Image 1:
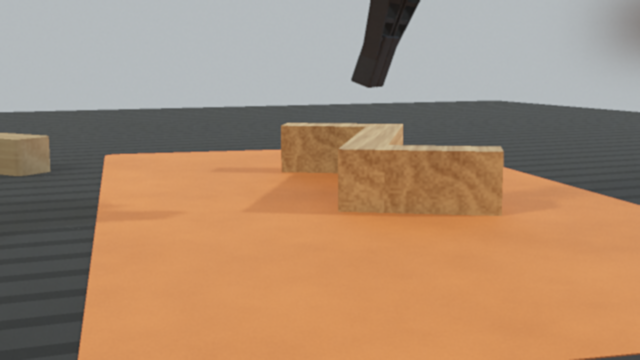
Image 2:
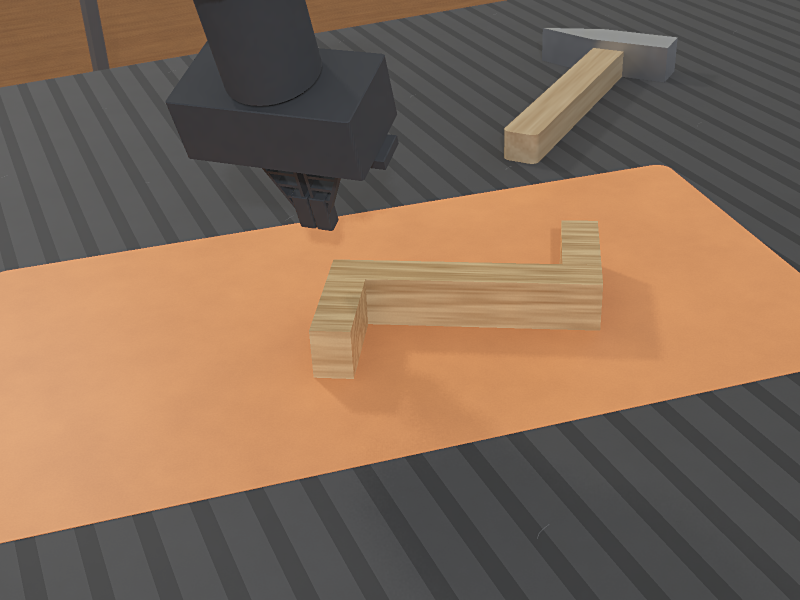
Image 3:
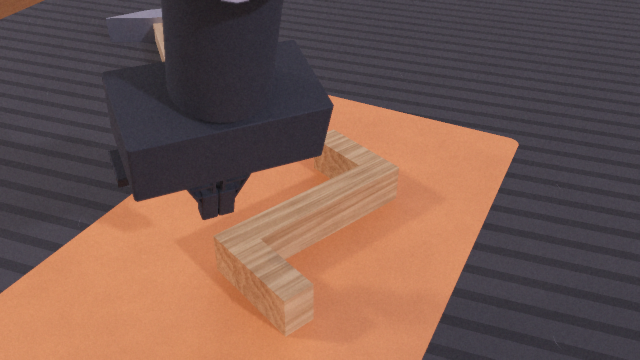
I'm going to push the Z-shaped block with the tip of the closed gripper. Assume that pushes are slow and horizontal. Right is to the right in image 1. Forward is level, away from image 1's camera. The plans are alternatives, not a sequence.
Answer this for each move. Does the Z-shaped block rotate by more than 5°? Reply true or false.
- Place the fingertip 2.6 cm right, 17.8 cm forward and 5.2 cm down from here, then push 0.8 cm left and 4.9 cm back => false
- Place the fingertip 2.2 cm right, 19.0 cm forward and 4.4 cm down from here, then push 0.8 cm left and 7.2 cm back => false
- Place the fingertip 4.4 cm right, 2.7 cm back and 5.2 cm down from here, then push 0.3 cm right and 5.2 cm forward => true
